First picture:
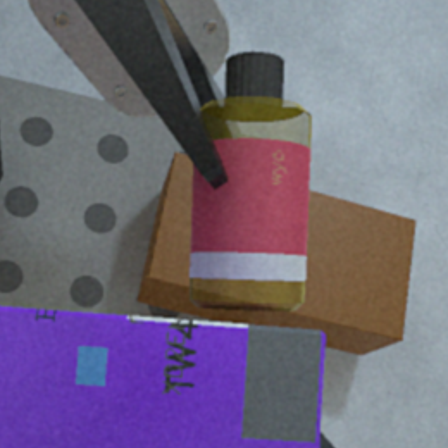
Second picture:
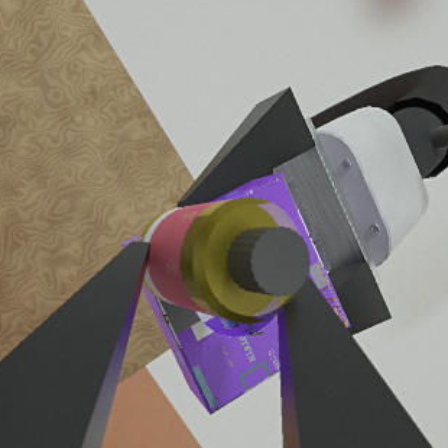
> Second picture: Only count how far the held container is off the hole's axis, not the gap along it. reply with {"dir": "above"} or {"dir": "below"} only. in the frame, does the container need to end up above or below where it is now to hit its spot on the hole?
{"dir": "below"}
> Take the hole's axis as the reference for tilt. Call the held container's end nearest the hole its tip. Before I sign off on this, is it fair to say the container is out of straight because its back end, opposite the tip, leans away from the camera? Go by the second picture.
Yes
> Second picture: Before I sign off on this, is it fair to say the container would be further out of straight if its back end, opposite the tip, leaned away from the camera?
Yes
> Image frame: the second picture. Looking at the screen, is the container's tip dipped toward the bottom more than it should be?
Yes
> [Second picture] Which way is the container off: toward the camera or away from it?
Toward the camera, 24.3 mm.
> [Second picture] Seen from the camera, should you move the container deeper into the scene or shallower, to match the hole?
Deeper
